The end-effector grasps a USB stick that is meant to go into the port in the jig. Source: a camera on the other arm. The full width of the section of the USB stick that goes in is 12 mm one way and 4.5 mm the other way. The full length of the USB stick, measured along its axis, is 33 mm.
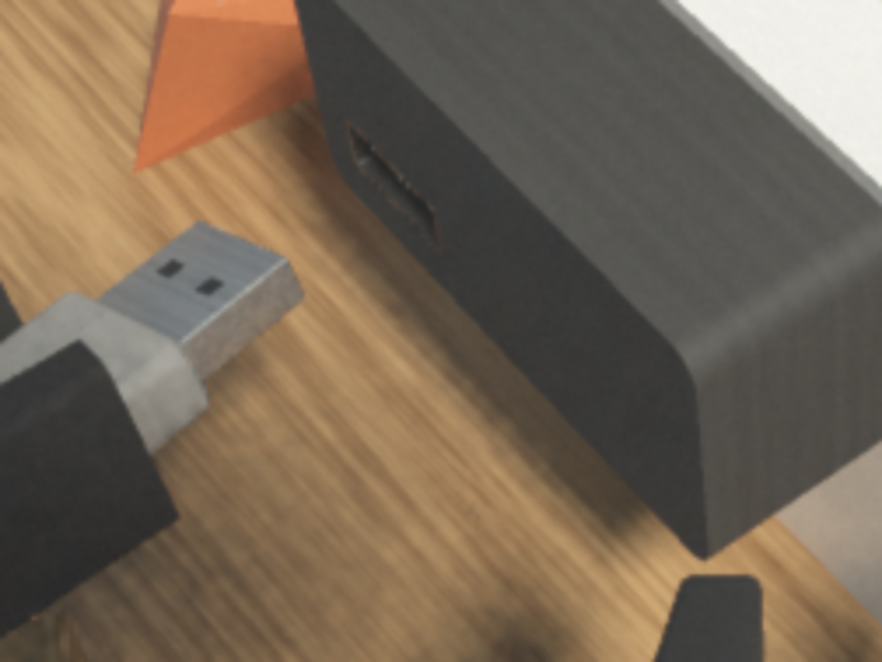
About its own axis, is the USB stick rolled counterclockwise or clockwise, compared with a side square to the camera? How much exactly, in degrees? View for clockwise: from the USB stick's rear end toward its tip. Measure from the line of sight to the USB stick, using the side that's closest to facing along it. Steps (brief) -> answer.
Across its tip, its midline runs from (243, 236) to (263, 278)
Square to the camera, that would run from (235, 236) to (271, 278)
So it's rolled about 35° clockwise
=> clockwise, 35°

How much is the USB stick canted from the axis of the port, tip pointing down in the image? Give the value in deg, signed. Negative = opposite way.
-8

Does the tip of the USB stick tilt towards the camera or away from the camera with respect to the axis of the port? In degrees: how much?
away, 8°

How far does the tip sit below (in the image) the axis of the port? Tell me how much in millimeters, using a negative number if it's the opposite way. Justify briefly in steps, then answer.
Tip at (253, 257), port at (394, 186)
Gap along the axis ≈ 13.6 mm
Pushed straight in, it lands at (392, 178)
Its miss has a component of 7.7 px up in the image
Scale that way ≈ 11.95 px/mm
Offset = 7.7 / 11.95 = 0.6 mm
=> -0.6

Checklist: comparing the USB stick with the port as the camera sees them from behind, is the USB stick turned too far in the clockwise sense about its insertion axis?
No

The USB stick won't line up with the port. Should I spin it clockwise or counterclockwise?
Spin it 18° clockwise.

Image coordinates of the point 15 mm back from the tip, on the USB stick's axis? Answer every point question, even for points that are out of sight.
(112, 368)

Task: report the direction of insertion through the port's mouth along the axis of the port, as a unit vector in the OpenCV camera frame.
[0.76, -0.51, 0.40]

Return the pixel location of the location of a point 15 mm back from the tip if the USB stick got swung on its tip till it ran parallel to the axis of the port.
(91, 349)
